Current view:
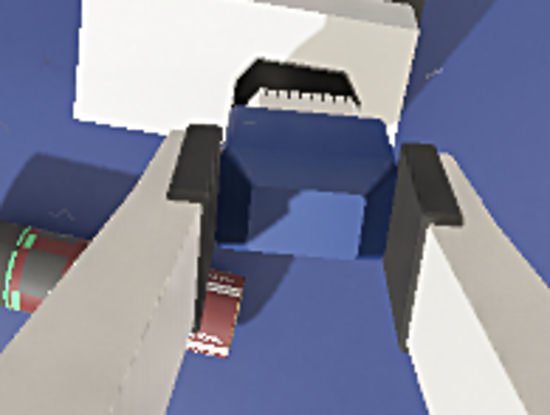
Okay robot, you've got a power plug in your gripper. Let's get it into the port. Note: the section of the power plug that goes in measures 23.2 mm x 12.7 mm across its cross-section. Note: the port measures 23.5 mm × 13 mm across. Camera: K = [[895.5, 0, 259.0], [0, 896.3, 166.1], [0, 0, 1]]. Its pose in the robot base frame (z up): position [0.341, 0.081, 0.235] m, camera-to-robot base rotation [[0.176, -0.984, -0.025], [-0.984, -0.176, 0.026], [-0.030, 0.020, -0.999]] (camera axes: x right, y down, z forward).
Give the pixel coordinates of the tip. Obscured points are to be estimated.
(302, 125)

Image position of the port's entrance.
(295, 99)

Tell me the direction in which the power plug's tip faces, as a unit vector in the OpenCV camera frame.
[0.03, -0.39, 0.92]

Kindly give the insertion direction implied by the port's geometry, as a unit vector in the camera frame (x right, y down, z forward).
[0.09, -0.38, 0.92]

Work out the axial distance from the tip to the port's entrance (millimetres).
8.4 mm

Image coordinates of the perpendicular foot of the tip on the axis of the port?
(292, 113)

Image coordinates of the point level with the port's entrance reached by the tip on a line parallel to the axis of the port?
(304, 110)

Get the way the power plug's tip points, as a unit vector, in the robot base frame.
[0.37, 0.06, -0.93]

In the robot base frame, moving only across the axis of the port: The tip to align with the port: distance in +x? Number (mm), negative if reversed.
1.8

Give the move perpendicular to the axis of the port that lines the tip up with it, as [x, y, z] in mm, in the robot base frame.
[1.8, 2.1, 0.7]

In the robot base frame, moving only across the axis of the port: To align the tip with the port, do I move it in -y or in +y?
+y

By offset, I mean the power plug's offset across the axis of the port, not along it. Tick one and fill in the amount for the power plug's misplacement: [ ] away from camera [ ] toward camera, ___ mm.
Away from camera, 2.0 mm

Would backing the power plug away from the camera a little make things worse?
Yes

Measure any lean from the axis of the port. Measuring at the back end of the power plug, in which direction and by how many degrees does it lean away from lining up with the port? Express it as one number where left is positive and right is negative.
-3°

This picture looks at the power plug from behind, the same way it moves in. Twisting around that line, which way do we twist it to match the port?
Clockwise.

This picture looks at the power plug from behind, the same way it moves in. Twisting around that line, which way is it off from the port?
Counterclockwise.
